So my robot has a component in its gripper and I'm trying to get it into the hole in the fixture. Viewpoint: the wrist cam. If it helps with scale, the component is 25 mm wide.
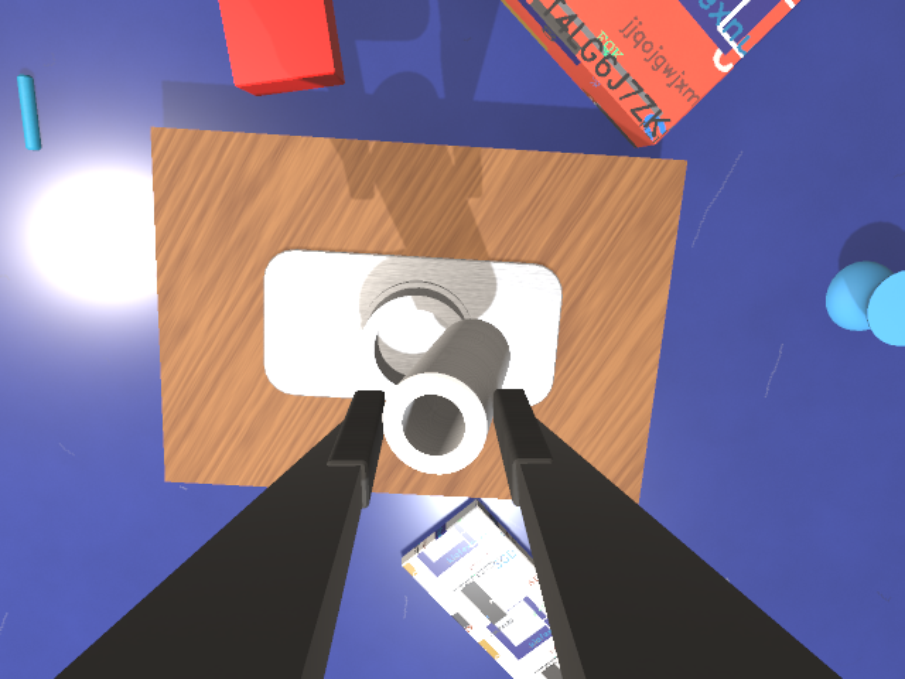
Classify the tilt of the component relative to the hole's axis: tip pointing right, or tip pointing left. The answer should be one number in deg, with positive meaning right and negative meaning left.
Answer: 11.1
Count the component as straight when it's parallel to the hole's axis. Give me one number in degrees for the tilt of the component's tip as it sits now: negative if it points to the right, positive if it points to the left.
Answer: -11.1°
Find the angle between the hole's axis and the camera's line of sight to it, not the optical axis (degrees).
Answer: 15.1
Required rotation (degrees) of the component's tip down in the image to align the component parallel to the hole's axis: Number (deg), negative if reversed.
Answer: -1.0
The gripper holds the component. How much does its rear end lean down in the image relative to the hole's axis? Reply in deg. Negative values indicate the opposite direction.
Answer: -1.0
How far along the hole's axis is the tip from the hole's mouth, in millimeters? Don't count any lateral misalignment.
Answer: 8.6 mm
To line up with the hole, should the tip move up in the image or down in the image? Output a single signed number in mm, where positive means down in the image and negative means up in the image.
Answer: 0.5
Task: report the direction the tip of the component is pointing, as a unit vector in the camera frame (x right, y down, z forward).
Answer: [0.19, -0.20, 0.96]
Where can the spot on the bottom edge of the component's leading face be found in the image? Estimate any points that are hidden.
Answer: [472, 391]
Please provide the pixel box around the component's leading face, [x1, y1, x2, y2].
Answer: [436, 318, 510, 391]
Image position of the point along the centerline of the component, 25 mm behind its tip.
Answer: [461, 376]
